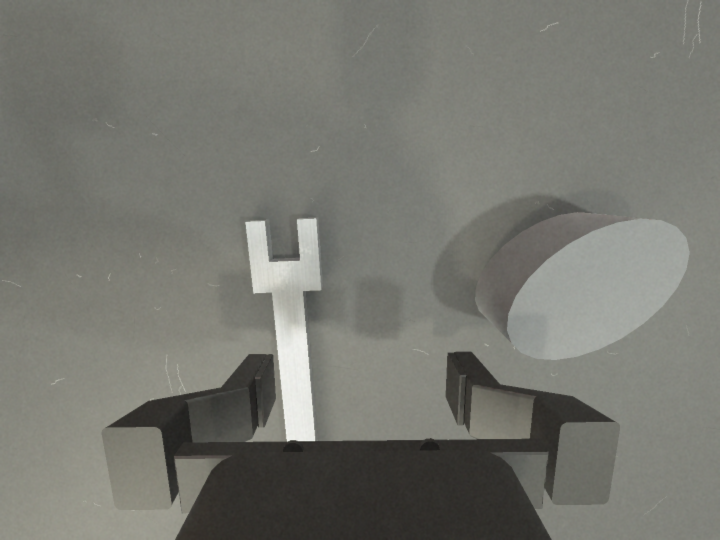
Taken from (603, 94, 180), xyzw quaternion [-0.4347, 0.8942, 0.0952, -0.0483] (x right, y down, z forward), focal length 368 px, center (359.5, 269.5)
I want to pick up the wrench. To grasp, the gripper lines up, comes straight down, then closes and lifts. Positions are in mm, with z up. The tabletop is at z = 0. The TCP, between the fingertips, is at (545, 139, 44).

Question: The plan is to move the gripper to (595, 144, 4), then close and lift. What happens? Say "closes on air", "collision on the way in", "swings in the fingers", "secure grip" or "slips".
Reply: secure grip
